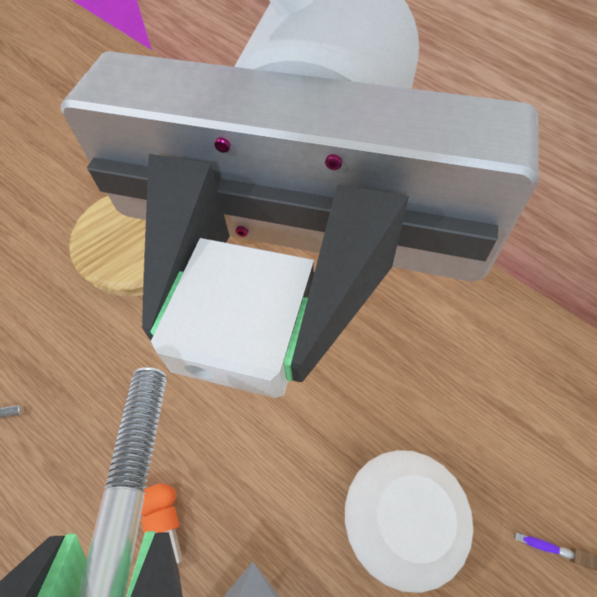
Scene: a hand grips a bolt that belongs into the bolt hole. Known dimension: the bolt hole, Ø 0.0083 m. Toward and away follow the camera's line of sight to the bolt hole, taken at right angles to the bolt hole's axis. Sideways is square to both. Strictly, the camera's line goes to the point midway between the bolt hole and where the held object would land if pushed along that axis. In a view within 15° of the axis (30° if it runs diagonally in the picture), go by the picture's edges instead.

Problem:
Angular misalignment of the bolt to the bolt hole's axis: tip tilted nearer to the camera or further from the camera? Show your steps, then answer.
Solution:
If it were straight, the bolt would be seen about 75° from end-on
It's seen about 60° from end-on
Its back end leans 75 - 60 = 15° nearer to the camera, so its tip points further from the camera
So: Further
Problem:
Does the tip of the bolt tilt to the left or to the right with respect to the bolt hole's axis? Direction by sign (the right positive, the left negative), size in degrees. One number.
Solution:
-11
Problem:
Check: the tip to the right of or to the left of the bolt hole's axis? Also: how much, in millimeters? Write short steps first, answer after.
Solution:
Tip at [150, 375], bolt hole at [199, 372]
Gap along the axis ≈ 8.2 mm
Pushed straight in, it lands at [164, 345]
Its miss has a component of 42.6 px to the left
Scale that way ≈ 3.96 px/mm
Offset = 42.6 / 3.96 = 10.8 mm
So: 10.8 mm left
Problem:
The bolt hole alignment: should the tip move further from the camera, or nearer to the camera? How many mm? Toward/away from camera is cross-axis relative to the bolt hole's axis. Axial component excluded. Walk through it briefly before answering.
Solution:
Tip at [150, 375], bolt hole at [199, 372]
Gap along the axis ≈ 8.2 mm
Pushed straight in, it lands at [164, 345]
Its miss has a component of 12.9 px nearer to the camera
Scale that way ≈ 1.21 px/mm
Offset = 12.9 / 1.21 = 10.7 mm
So: 10.7 mm further
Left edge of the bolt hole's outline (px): [184, 366]
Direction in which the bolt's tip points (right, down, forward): [-0.02, -0.75, 0.66]
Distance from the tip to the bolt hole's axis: 15.1 mm
